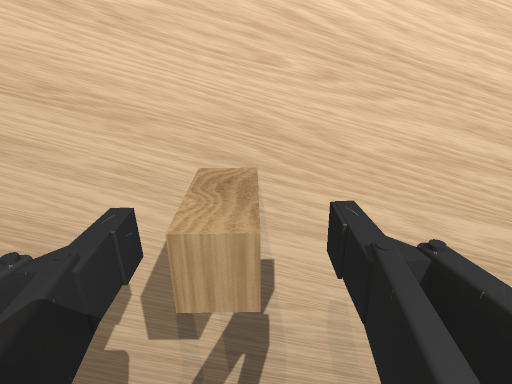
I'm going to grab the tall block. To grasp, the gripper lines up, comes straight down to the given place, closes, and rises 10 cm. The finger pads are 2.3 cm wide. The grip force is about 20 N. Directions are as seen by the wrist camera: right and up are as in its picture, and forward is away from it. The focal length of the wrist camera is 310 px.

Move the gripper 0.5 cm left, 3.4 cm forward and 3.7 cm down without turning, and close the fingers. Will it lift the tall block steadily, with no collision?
No.

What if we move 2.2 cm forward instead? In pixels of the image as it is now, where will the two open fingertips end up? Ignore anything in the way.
(156, 226) and (317, 221)

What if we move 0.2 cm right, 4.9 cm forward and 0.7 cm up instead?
(174, 209) and (311, 205)

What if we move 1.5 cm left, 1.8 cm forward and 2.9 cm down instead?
(121, 288) and (287, 283)

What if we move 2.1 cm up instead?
(139, 181) and (328, 175)

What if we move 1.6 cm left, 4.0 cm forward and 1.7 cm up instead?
(137, 191) and (282, 187)

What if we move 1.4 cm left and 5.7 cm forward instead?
(151, 220) and (283, 216)

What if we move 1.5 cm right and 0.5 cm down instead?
(175, 244) and (364, 239)
